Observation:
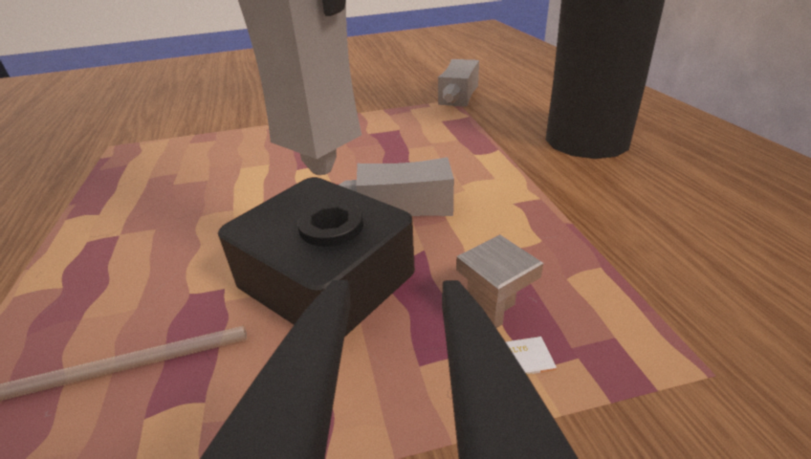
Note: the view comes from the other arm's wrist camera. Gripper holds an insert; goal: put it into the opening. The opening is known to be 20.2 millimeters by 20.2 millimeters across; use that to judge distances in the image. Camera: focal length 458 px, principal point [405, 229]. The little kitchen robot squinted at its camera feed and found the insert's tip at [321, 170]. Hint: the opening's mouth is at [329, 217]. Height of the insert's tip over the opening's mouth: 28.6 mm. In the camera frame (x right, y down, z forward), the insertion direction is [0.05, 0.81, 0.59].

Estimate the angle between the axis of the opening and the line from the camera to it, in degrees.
57 degrees
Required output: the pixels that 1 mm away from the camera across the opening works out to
1.0
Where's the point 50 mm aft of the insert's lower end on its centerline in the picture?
[305, 73]
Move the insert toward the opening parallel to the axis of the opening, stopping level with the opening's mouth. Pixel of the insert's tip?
[329, 216]
